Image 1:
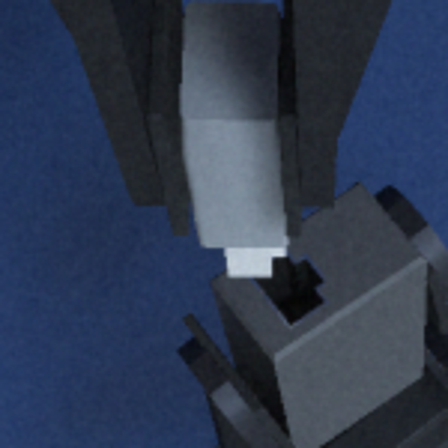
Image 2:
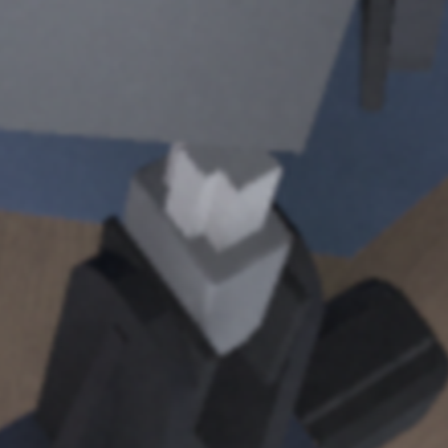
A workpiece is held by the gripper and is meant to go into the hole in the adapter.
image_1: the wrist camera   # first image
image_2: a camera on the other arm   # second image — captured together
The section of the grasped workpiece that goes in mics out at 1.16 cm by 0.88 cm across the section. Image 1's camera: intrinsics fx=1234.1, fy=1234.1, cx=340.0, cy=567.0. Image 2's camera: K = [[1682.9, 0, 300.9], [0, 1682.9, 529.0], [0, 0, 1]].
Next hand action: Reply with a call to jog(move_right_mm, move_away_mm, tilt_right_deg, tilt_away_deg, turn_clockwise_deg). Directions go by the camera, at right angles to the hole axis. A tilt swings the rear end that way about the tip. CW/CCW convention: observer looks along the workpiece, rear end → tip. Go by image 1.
jog(4.4, 1.2, -3, 3, -36)
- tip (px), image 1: (251, 243)
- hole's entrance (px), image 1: (287, 288)
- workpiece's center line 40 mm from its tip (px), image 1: (233, 87)
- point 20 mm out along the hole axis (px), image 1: (276, 225)
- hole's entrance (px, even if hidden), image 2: (209, 64)
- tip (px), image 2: (230, 141)
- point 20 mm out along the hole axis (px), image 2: (190, 151)
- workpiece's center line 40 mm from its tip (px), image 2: (187, 294)
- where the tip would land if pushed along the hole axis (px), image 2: (251, 61)
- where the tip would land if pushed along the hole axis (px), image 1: (263, 299)
